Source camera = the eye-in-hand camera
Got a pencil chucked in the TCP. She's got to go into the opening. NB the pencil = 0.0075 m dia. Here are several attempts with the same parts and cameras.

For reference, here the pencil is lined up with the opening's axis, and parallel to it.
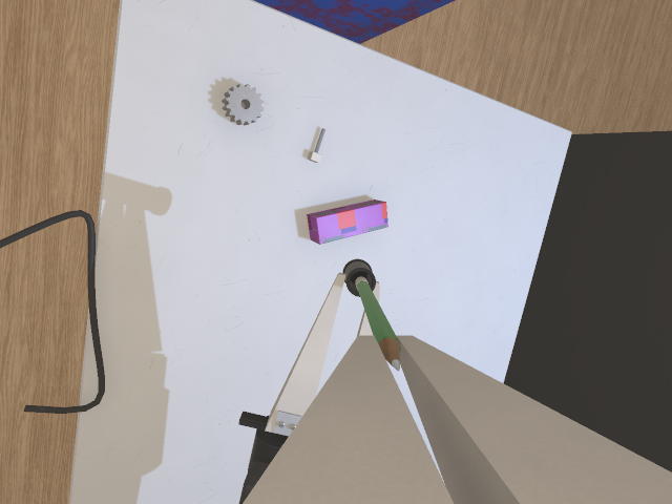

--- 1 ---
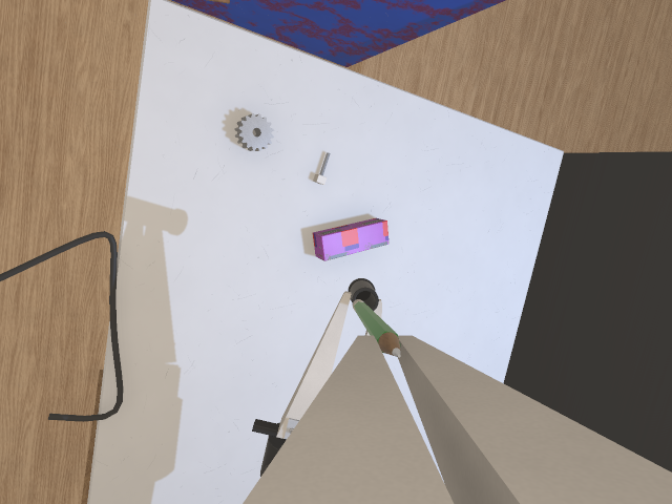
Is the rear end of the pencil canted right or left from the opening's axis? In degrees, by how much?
1° right

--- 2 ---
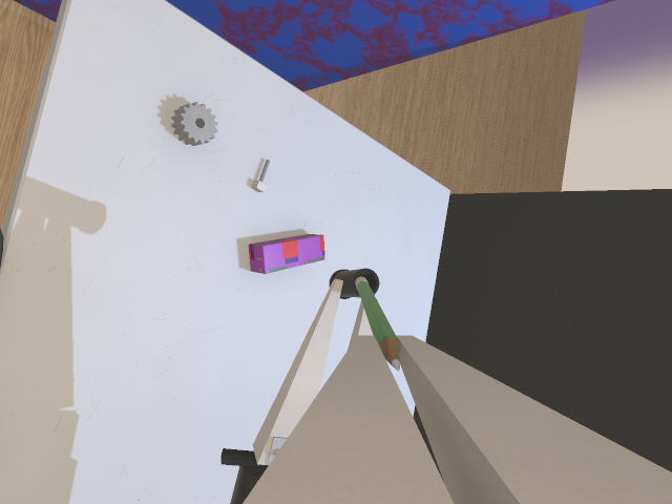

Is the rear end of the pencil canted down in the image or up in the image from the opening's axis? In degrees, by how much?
9° down

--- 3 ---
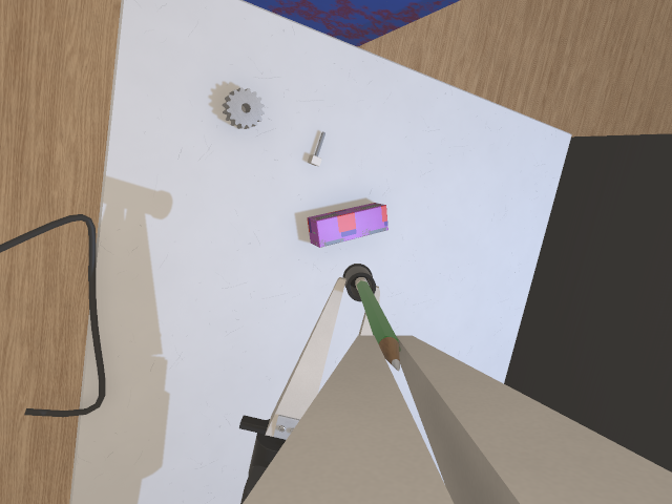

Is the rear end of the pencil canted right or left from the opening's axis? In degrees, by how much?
0°

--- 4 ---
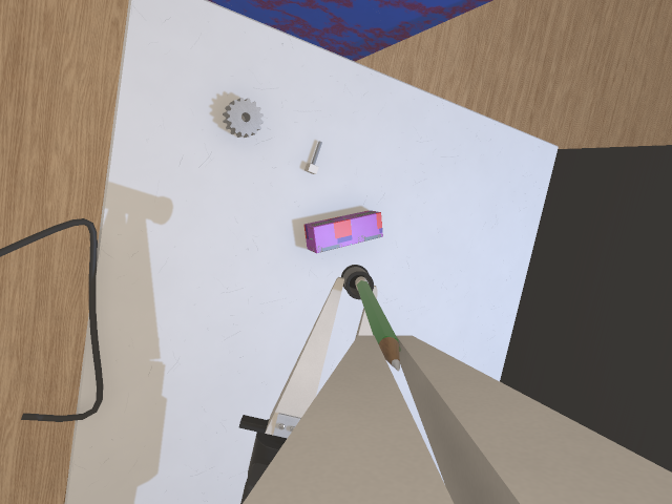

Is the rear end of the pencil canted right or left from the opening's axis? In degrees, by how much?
1° left

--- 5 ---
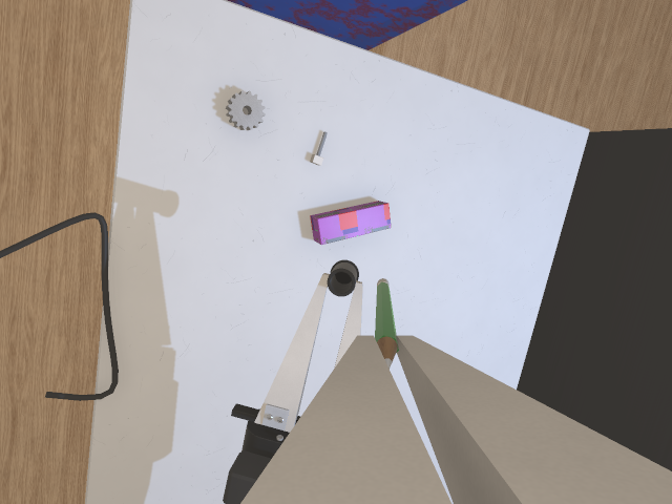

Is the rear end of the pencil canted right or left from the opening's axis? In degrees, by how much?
2° left

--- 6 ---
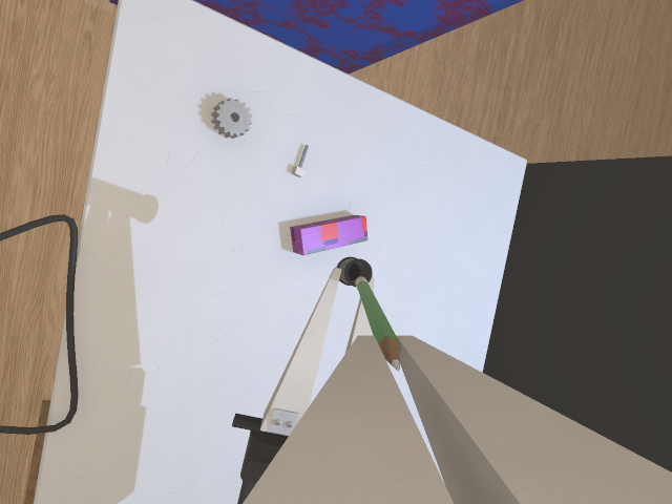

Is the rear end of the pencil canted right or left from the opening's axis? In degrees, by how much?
6° left

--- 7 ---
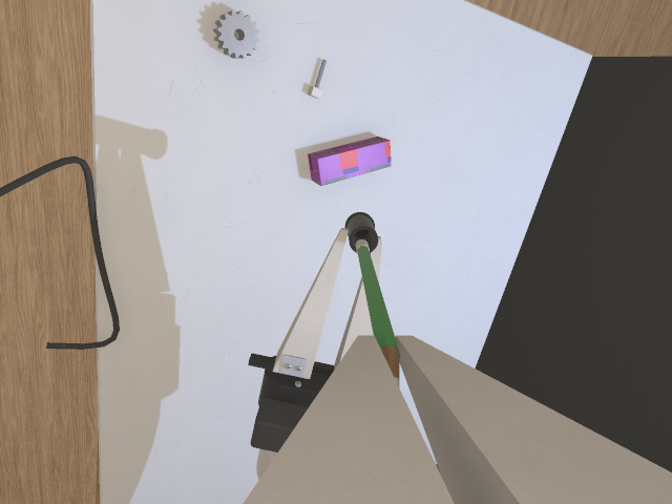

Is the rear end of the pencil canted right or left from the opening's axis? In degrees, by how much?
0°
